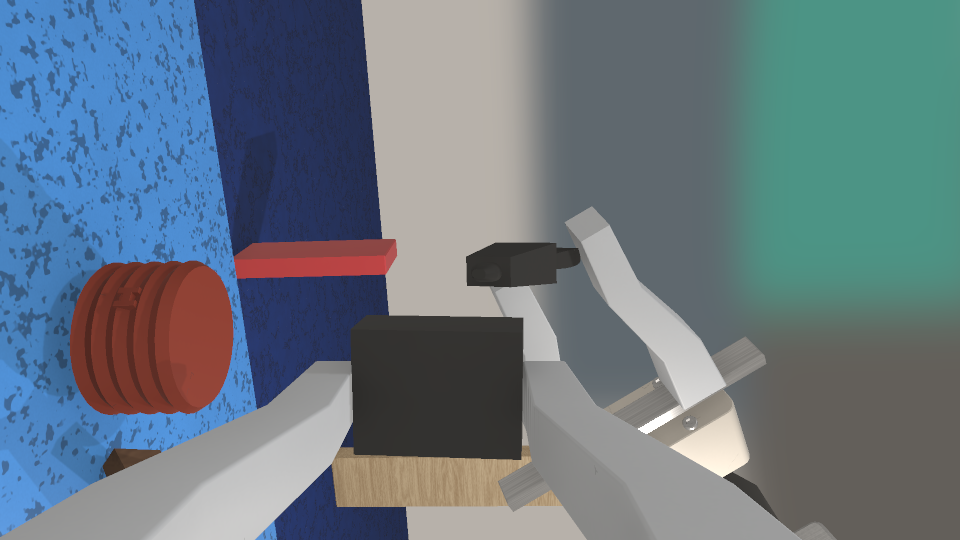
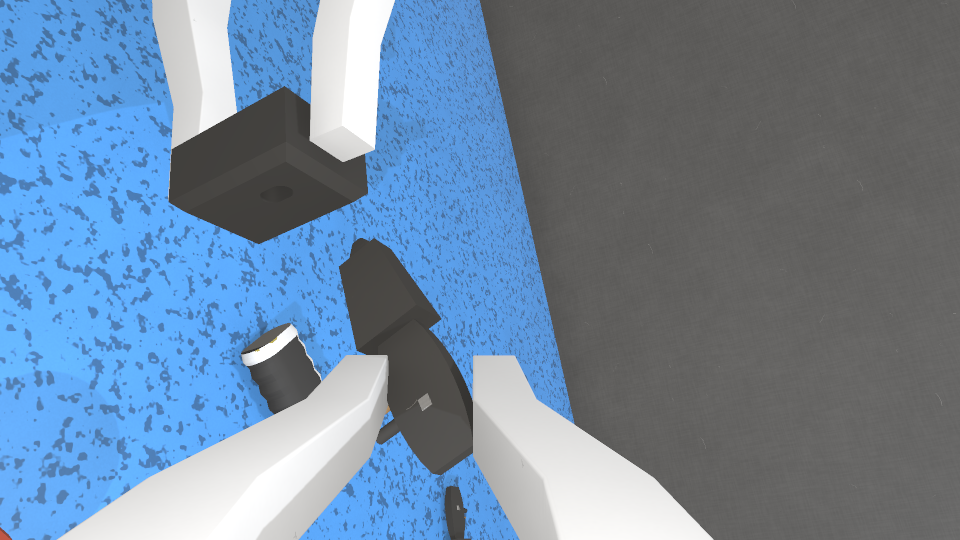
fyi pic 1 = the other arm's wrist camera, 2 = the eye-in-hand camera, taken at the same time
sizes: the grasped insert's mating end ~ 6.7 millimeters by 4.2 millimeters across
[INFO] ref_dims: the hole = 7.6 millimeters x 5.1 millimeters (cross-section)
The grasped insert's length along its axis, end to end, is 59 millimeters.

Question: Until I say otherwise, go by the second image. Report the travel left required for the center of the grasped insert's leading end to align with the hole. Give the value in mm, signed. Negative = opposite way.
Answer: +17.3
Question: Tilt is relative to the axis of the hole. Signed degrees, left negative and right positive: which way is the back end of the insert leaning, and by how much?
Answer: +14°
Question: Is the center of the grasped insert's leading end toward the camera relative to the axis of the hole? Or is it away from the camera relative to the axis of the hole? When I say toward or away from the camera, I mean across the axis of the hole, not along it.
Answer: away
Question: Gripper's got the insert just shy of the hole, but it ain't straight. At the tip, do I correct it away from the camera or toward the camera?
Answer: Toward
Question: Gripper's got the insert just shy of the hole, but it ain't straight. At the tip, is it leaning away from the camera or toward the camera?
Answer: Away
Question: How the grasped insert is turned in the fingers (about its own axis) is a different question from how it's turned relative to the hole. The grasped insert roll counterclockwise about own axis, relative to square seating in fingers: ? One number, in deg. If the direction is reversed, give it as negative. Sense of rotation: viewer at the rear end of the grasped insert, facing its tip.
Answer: +32
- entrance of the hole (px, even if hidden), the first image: (466, 384)
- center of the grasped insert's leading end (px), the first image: (478, 274)
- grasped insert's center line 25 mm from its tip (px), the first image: (521, 263)
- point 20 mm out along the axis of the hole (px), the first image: (474, 359)
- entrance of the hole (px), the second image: (276, 194)
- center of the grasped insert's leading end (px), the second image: (358, 242)
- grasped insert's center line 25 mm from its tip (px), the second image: (394, 323)
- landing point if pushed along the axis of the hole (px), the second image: (357, 230)
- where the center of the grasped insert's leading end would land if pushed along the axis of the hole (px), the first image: (477, 276)
